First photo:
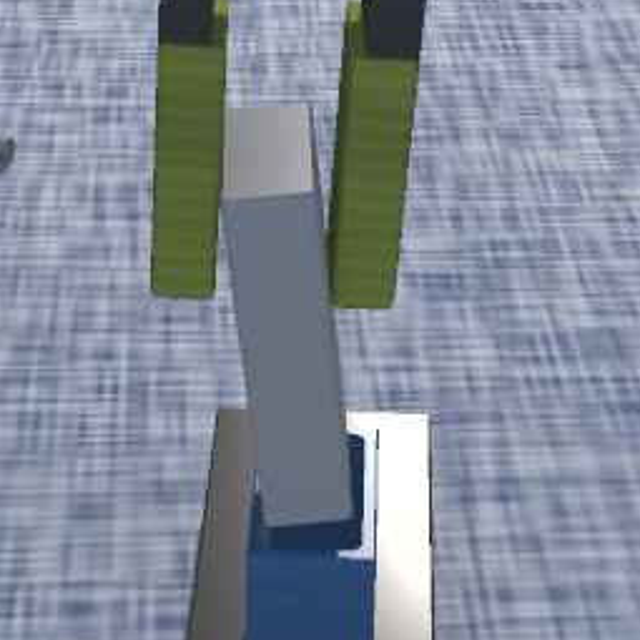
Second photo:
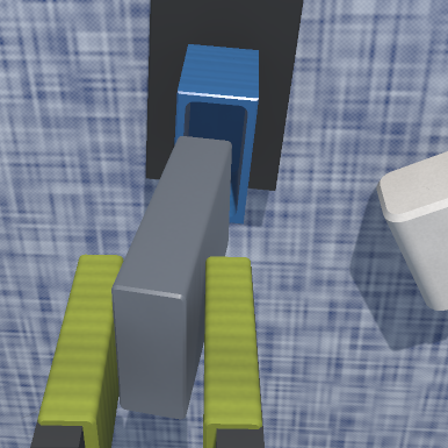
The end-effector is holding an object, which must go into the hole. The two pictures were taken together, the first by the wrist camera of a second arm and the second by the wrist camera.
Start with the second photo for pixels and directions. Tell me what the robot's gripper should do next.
Swing the object's rear end 7 degrees to the right, pivoting on its leading end. Twist it 3 degrees clockwise, as seen from its rear end. Shift the object 0.001 m to the right and 0.004 m nearer to the camera. Then guide it straight in.
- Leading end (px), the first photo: (306, 468)
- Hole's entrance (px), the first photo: (315, 489)
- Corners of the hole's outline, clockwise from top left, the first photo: (271, 431), (365, 434), (362, 551), (260, 548)
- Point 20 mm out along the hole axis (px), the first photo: (317, 366)
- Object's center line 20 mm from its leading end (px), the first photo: (291, 342)
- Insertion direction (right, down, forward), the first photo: [-0.03, 0.80, 0.60]
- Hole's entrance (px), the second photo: (212, 162)
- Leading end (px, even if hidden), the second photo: (204, 192)
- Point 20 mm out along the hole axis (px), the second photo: (206, 216)
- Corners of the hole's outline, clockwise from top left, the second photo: (185, 100), (248, 106), (236, 218), (178, 212)
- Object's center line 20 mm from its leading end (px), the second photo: (185, 249)
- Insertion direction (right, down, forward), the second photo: [0.07, -0.49, 0.87]
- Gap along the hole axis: 0.006 m
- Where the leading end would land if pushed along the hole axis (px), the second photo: (206, 177)
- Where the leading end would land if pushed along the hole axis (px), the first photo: (306, 505)
